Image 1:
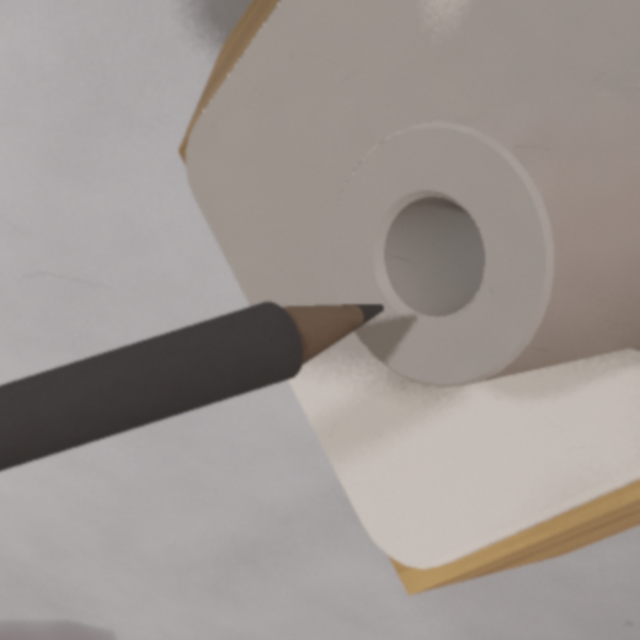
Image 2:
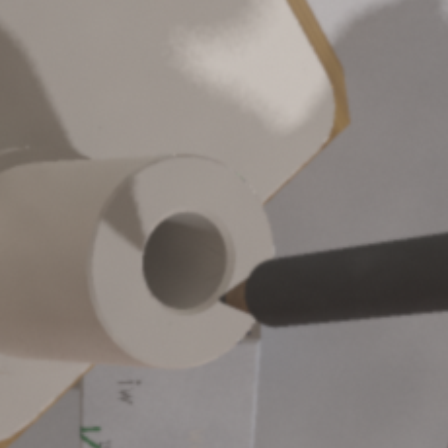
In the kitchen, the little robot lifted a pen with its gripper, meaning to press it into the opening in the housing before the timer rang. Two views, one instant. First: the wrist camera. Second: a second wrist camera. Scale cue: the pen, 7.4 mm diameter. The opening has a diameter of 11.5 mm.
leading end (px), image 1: (381, 307)
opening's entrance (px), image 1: (425, 258)
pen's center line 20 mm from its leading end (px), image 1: (175, 372)
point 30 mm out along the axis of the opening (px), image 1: (143, 314)
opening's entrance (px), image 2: (189, 260)
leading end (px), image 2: (221, 299)
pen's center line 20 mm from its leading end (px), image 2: (332, 285)
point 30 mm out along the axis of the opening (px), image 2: (380, 261)
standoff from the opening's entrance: 8.8 mm
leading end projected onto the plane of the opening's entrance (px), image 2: (169, 298)
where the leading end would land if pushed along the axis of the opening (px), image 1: (463, 290)

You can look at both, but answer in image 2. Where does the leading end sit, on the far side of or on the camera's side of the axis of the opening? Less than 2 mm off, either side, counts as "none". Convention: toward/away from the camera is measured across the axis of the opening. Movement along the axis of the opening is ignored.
camera's side

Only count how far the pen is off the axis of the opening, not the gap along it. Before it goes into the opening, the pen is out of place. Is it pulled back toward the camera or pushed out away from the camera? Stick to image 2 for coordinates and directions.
Pulled back

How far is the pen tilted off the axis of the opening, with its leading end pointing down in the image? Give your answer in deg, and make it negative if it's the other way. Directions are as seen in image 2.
5

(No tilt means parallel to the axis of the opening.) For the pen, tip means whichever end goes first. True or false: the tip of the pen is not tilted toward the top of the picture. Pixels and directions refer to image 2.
True

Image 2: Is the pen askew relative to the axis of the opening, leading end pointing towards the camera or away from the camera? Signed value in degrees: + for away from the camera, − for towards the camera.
8

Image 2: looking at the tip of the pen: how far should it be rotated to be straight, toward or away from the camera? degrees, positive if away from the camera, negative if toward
-8°

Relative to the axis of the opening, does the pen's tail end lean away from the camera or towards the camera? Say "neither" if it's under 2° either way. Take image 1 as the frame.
away

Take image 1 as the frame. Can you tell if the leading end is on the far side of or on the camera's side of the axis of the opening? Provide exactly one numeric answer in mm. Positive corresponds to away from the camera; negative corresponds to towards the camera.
-3.4

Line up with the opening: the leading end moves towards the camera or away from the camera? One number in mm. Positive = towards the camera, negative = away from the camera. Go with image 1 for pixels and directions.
-3.4
